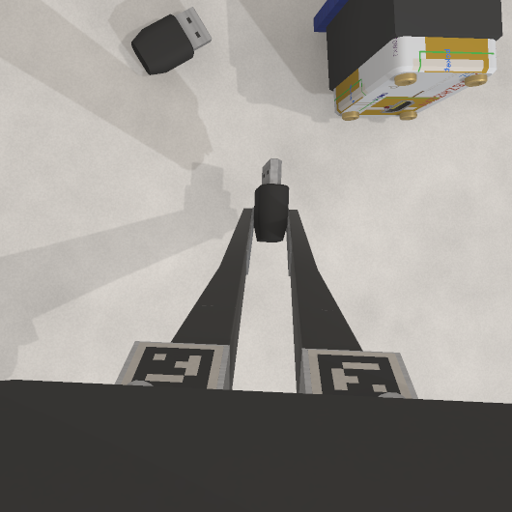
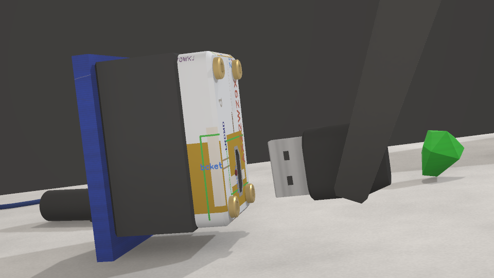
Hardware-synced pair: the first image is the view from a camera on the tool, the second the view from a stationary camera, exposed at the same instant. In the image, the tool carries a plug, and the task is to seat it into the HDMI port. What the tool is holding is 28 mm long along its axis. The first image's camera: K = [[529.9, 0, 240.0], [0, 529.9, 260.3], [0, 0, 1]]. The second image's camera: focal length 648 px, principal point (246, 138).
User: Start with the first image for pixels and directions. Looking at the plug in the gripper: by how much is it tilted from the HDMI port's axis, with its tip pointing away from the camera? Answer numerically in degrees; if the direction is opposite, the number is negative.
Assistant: 4

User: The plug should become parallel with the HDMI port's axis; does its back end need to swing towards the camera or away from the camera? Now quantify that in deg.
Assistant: Away, 4°

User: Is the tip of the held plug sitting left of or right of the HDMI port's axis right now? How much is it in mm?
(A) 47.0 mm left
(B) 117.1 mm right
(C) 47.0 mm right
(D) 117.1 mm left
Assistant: A

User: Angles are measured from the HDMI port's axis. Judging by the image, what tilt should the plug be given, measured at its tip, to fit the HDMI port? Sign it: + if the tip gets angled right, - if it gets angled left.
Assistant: -5°

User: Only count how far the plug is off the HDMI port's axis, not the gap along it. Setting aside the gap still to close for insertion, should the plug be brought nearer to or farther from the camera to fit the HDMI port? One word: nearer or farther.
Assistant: farther

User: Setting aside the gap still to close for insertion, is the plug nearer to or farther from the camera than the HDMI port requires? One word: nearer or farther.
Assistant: nearer

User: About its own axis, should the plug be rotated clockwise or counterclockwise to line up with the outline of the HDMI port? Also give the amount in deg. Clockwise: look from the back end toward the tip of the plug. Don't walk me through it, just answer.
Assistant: Clockwise, 2°
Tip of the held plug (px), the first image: (272, 162)
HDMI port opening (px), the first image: (399, 107)
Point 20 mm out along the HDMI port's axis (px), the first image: (401, 158)
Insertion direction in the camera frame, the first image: [-0.05, -1.00, -0.01]
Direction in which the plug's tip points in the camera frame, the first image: [0.04, -1.00, 0.04]
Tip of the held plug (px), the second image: (273, 168)
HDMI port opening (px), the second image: (239, 170)
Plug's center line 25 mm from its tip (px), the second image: (374, 157)
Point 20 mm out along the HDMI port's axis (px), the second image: (297, 165)
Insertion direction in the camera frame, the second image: [-0.97, 0.09, 0.22]
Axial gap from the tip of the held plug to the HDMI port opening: 21.6 mm
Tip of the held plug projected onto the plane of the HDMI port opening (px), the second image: (190, 175)
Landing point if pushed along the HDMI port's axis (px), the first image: (269, 101)
